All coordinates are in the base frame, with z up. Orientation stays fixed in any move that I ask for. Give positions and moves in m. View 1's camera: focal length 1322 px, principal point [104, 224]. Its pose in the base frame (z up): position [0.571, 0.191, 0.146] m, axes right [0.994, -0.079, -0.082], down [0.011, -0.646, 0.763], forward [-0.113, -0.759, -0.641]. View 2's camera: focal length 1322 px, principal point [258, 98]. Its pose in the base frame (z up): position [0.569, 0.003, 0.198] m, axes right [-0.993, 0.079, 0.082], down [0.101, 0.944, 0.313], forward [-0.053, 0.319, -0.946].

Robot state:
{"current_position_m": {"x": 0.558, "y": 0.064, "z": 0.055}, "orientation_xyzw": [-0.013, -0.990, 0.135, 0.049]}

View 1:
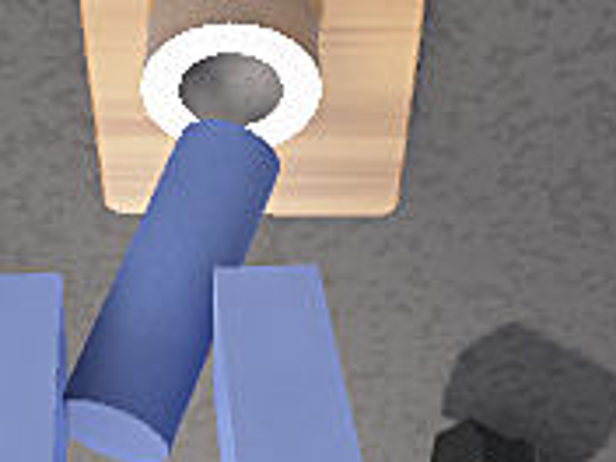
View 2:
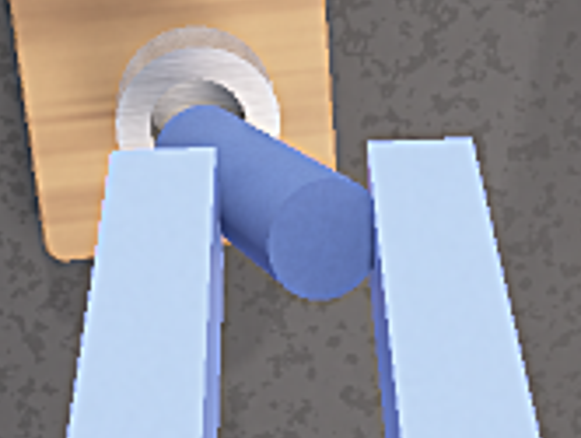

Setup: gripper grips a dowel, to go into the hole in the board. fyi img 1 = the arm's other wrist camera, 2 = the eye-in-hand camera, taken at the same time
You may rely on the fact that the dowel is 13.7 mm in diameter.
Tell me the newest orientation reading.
[-0.013, -0.990, 0.135, 0.049]
